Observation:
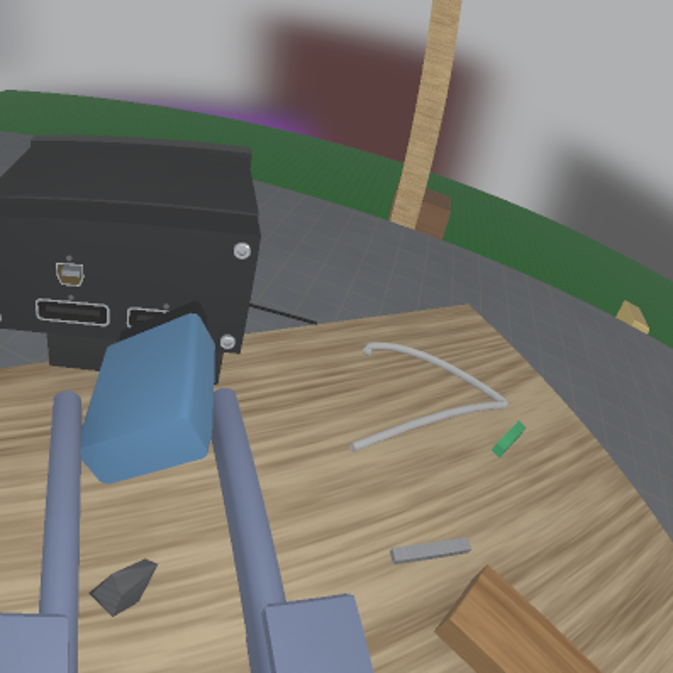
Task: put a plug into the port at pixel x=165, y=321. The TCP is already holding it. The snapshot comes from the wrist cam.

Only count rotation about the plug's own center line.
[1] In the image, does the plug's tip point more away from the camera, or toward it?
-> away
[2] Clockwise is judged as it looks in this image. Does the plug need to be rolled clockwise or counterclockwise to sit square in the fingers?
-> clockwise
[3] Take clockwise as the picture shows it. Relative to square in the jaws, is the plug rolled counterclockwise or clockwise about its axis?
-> counterclockwise
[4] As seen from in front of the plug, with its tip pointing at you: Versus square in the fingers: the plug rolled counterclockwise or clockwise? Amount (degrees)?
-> clockwise, 31.2°
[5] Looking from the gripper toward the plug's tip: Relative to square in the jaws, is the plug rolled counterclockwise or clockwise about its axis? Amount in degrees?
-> counterclockwise, 31.2°
